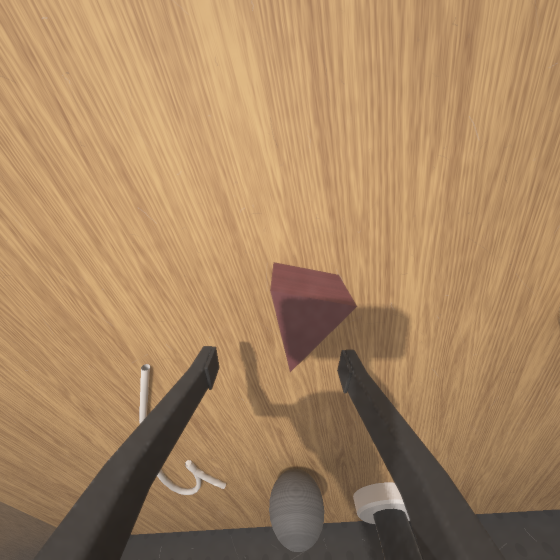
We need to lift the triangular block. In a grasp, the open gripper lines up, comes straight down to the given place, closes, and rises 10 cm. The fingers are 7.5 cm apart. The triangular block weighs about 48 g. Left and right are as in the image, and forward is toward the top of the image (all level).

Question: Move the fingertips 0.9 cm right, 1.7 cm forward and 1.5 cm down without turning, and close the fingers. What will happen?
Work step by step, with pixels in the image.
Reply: Open fingertips: [235, 320] and [351, 323]
Their height above the table: 2.4 cm
Way in: clear.
The fingers overlap it by 1.5 cm from their tips.
Width at the pads: 3.1 cm
Once gripped, the pads press on it about 20° from head-on.
Weight: about 48 g
Center of mass: [302, 307], 0.8 cm horizontally from the middle of where it's gripped
The pads can hold that.
Answer: It's held firmly, and lifts cleanly.

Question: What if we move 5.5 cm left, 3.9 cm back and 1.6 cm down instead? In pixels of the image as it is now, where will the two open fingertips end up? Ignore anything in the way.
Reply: [161, 375] and [256, 377]

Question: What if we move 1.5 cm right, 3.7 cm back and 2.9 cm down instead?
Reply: [252, 360] and [342, 363]

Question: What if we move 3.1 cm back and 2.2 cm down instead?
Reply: [231, 363] and [326, 366]

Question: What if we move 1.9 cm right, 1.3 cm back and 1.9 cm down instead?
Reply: [254, 349] and [356, 351]

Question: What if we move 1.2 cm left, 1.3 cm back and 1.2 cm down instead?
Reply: [208, 356] and [315, 359]

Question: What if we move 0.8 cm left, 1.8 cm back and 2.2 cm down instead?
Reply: [219, 351] and [317, 353]
